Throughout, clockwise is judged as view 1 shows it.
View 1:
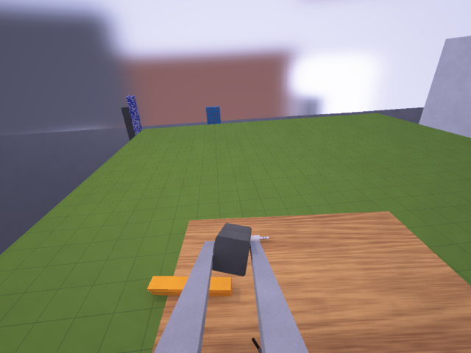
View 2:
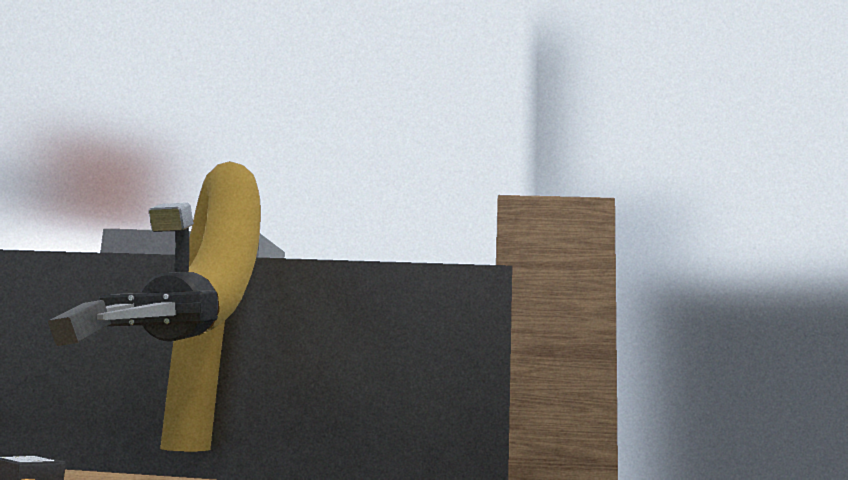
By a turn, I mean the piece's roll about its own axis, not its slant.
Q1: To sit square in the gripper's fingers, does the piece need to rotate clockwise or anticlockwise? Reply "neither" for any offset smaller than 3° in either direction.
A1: anticlockwise

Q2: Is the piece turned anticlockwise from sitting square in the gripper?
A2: no
